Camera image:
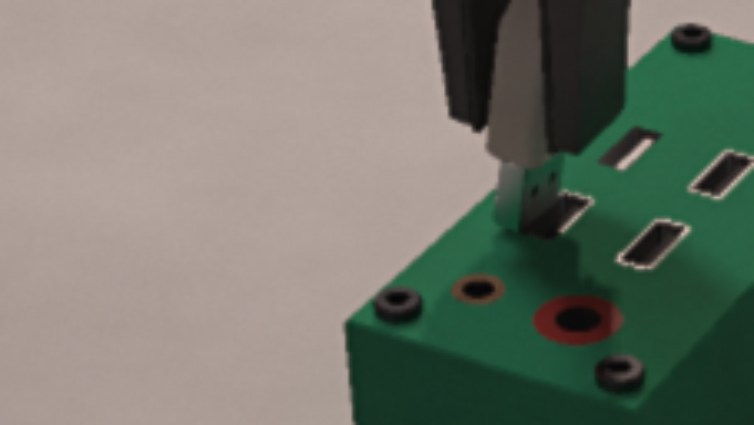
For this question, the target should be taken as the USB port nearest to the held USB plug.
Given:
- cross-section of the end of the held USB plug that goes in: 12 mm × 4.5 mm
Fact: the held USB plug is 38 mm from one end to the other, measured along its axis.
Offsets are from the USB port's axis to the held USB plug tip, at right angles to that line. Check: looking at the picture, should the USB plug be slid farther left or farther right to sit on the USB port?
Farther right
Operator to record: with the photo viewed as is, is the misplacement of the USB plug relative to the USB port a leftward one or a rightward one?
Leftward
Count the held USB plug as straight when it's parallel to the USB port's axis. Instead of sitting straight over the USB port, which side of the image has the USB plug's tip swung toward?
Left
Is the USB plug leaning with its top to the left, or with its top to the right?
Top to the right
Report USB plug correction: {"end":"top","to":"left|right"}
{"end":"top","to":"left"}
